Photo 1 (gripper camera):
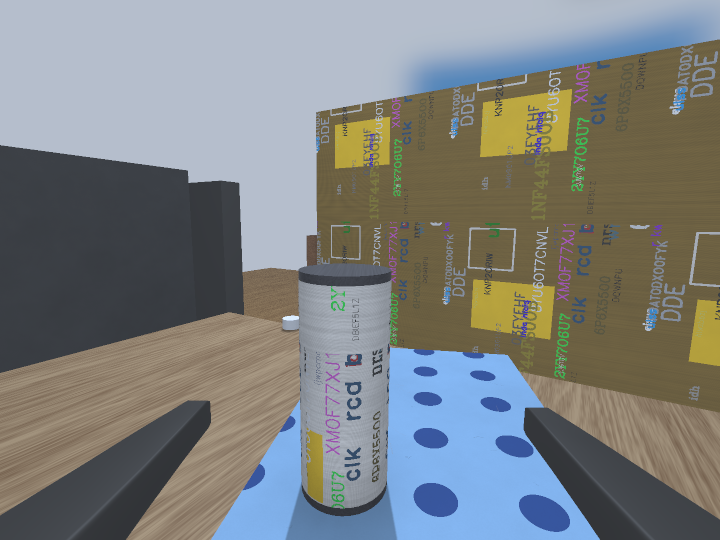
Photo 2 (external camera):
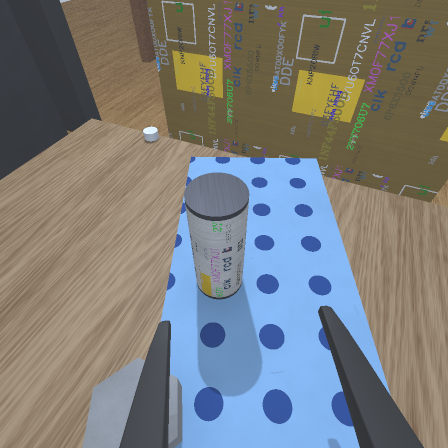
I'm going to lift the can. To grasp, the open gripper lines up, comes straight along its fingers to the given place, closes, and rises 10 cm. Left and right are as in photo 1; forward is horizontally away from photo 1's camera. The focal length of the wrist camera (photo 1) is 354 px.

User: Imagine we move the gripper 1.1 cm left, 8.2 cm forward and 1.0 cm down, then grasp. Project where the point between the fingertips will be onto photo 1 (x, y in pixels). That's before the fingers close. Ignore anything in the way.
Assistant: (344, 353)

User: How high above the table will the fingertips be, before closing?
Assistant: 8.6 cm

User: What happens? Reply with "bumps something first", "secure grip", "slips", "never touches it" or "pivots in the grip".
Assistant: secure grip

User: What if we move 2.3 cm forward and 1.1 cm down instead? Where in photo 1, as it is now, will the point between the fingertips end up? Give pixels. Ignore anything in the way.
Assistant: (364, 409)
